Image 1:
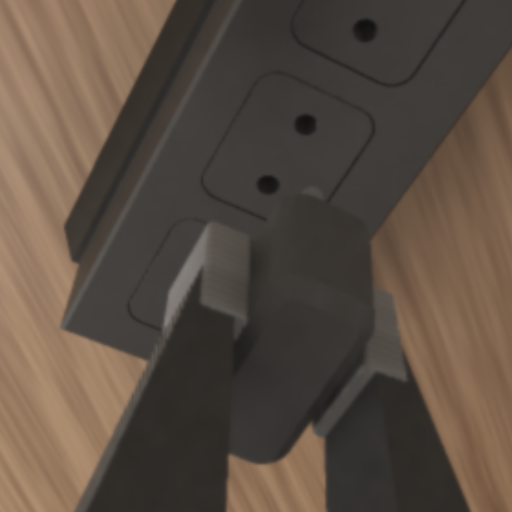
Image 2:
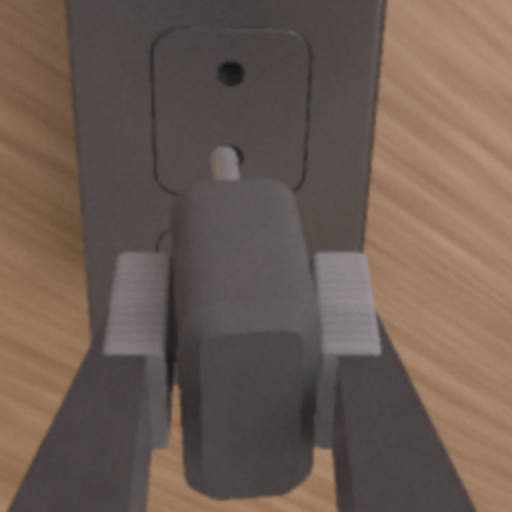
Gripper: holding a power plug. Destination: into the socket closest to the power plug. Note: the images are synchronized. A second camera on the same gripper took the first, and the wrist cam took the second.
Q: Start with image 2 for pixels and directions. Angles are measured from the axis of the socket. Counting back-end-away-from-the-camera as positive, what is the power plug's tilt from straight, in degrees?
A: 3 degrees
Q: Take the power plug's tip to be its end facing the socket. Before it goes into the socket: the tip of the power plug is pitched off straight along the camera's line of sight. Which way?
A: Toward the lens
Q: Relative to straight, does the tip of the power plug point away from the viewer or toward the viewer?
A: toward
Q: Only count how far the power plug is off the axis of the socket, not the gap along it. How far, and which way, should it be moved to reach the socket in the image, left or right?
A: 1 mm right
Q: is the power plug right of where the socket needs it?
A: no
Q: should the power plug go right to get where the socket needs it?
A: yes
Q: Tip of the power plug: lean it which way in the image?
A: Right
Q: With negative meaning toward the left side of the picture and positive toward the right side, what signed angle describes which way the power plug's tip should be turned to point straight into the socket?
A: +5°
